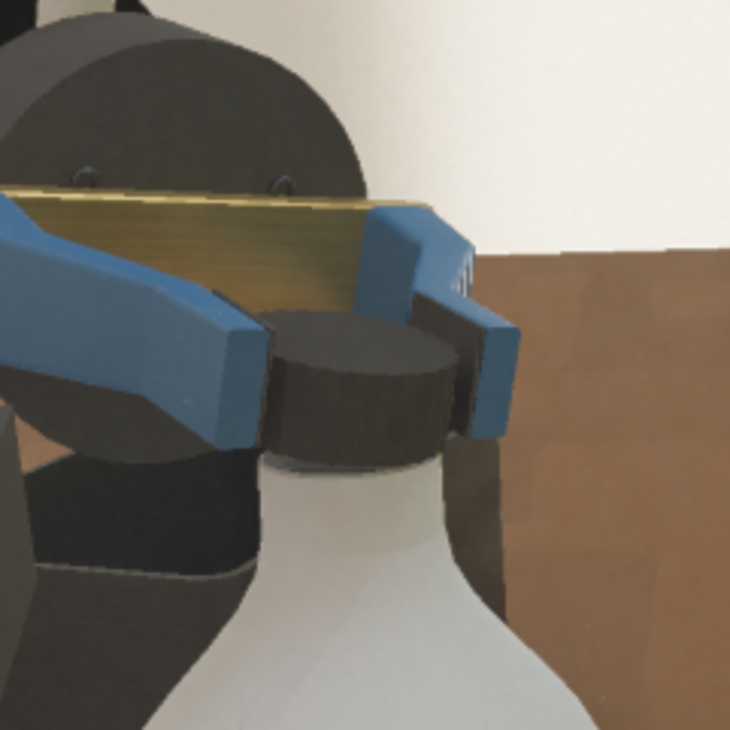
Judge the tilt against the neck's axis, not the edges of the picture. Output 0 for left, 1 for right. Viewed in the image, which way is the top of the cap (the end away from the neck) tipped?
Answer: 1

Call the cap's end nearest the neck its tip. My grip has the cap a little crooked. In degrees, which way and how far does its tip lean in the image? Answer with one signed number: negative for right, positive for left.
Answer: 10°

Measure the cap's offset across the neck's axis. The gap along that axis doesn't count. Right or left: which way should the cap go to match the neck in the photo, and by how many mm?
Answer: Right, 2.0 mm

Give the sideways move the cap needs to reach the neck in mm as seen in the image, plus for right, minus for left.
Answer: +2.0 mm

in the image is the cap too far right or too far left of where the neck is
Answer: too far left

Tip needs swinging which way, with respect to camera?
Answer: Toward the camera.
